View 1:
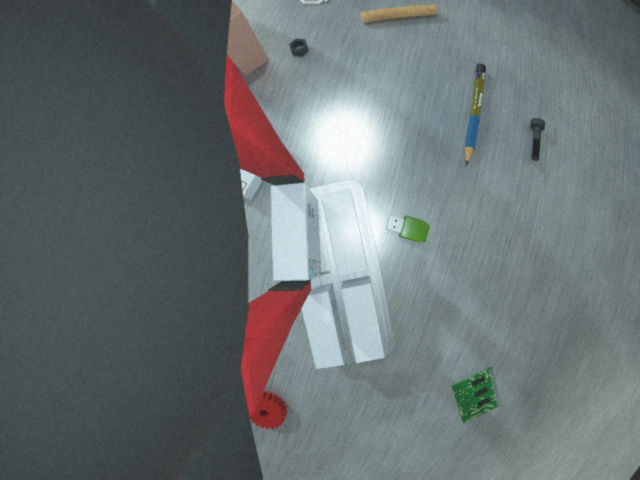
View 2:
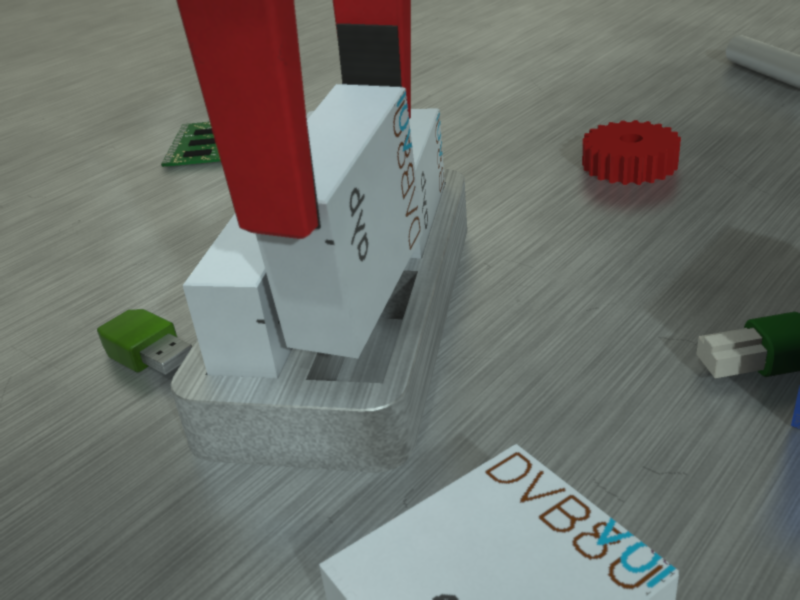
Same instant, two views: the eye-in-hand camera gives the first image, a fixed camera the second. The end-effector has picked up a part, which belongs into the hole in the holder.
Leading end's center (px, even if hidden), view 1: (305, 238)
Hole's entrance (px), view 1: (308, 240)
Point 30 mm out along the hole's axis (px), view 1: (301, 241)
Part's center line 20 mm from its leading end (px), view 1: (299, 236)
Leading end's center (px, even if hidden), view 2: (359, 287)
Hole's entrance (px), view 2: (366, 320)
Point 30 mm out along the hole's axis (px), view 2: (354, 230)
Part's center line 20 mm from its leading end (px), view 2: (348, 230)
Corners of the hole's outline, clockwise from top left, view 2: (353, 269), (418, 270), (382, 383), (305, 379)
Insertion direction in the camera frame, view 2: [0.09, 0.83, 0.55]
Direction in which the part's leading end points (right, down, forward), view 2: [0.11, 0.76, 0.64]
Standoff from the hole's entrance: 12.4 mm
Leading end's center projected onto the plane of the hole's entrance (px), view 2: (364, 323)
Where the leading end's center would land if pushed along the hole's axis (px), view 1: (308, 238)
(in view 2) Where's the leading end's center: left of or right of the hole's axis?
Left
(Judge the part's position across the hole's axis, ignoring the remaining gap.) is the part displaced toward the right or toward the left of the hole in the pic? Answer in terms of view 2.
toward the left
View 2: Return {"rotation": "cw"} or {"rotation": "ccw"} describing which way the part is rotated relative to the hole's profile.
{"rotation": "cw"}
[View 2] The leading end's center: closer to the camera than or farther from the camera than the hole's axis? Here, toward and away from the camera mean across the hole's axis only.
Closer
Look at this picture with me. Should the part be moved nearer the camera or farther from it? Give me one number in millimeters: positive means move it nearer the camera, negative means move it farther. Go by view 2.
-1.3 mm
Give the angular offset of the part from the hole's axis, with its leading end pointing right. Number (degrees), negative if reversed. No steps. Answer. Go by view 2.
2.0
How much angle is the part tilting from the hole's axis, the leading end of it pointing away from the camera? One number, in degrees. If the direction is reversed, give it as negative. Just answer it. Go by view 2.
6.5
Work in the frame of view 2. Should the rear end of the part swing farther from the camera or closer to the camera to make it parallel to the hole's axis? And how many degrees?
6.5 degrees farther
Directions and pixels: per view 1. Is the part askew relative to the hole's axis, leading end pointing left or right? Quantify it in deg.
1.4 degrees right
